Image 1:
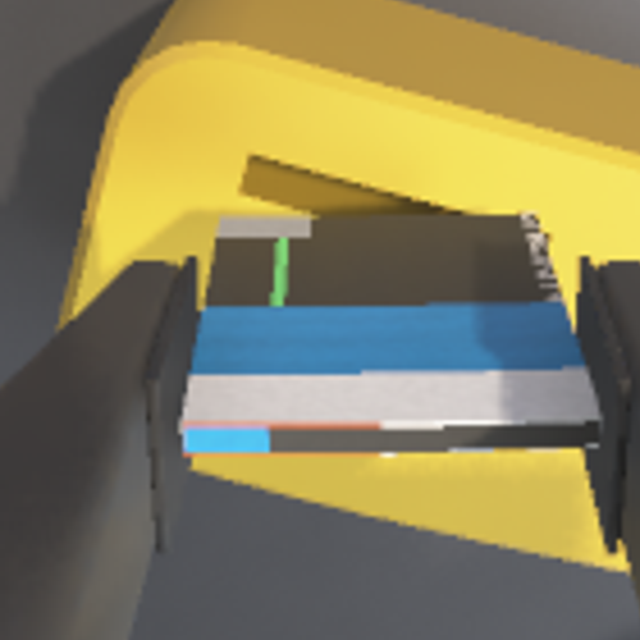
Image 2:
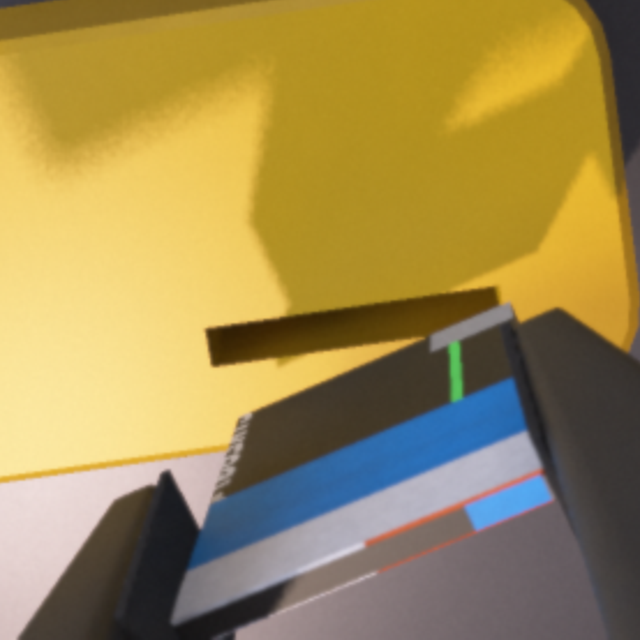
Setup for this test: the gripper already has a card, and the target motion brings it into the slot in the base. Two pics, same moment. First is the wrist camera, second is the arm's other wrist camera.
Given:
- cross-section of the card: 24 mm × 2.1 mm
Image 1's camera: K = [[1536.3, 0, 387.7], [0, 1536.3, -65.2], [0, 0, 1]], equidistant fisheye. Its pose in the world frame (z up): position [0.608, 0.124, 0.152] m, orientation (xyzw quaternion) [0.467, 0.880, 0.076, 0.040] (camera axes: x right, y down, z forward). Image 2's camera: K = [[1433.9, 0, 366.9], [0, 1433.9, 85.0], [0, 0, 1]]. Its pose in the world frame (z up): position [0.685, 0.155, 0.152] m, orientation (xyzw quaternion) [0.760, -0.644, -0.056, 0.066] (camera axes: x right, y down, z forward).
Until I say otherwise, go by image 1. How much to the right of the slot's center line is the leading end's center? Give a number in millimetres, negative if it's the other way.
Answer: -1.4
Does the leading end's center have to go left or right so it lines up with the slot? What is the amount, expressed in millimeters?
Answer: right, 1.4 mm
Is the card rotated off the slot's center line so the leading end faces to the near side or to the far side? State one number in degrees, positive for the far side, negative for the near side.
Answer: -2
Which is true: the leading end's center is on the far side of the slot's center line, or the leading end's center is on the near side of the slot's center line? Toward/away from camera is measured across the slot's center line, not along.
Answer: near side
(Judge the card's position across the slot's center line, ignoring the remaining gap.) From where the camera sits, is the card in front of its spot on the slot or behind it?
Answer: in front
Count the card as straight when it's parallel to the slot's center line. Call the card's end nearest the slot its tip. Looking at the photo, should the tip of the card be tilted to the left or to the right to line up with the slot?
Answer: To the right.
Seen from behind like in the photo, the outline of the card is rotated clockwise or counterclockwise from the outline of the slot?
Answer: counterclockwise
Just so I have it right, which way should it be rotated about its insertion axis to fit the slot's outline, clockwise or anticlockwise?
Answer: Clockwise
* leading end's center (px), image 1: (378, 227)
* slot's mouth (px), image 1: (395, 215)
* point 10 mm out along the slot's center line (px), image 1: (396, 261)
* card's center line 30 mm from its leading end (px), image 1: (391, 422)
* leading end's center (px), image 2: (378, 370)
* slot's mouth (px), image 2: (354, 326)
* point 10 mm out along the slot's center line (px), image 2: (353, 369)
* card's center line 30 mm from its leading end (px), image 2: (362, 547)
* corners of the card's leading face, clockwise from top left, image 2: (239, 416), (510, 300), (520, 323), (250, 438)
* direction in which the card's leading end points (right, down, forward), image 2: [0.04, -0.16, 0.99]
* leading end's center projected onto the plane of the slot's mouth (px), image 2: (377, 338)
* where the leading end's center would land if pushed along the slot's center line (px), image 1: (379, 194)
